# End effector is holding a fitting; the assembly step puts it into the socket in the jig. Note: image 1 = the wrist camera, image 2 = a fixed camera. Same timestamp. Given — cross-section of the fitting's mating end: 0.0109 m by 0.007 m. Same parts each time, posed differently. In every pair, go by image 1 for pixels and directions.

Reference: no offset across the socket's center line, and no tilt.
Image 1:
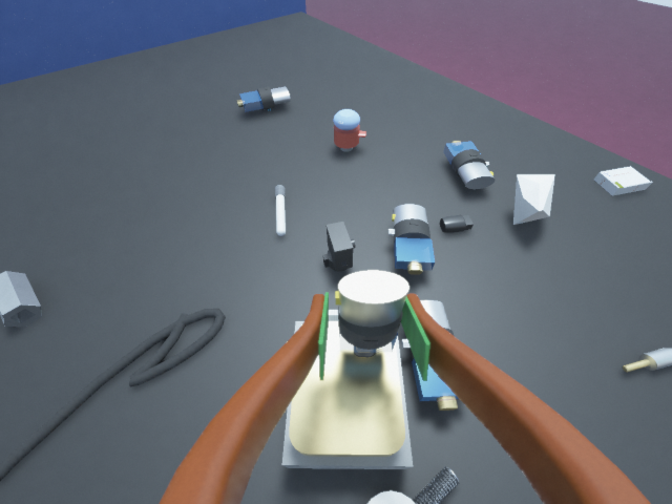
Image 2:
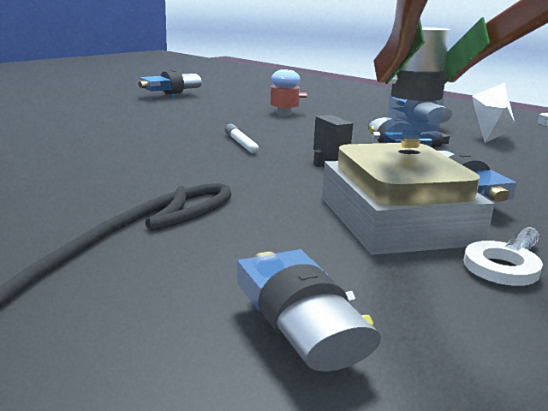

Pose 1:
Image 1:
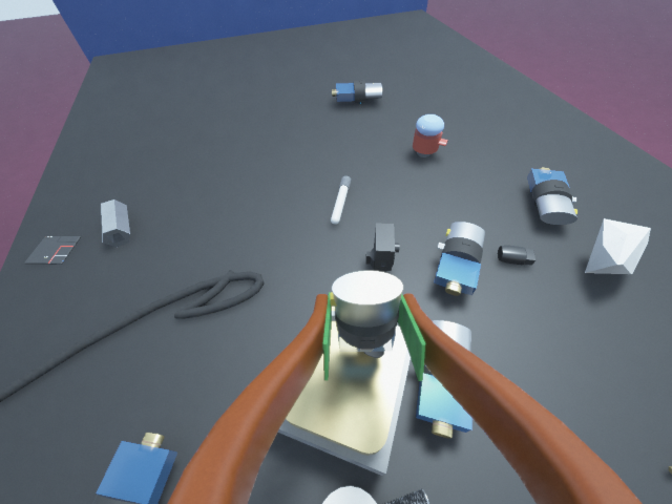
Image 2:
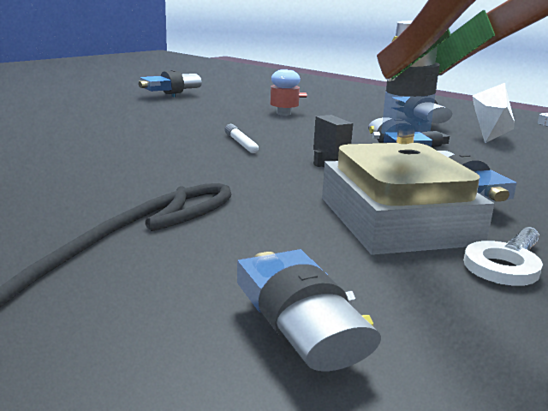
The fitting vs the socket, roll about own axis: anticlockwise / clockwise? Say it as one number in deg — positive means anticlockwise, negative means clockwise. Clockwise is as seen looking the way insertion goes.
+19
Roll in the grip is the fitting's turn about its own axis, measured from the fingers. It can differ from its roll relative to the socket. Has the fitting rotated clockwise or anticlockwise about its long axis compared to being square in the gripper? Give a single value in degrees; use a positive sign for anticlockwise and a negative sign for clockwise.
0
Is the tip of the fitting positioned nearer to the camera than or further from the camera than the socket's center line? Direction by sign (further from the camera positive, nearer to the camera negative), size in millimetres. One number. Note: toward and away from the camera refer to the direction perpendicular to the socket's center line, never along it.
-2
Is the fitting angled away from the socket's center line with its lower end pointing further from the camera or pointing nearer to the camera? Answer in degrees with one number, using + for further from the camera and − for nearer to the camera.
+1
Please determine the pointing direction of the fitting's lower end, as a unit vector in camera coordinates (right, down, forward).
[0.06, 0.60, 0.80]
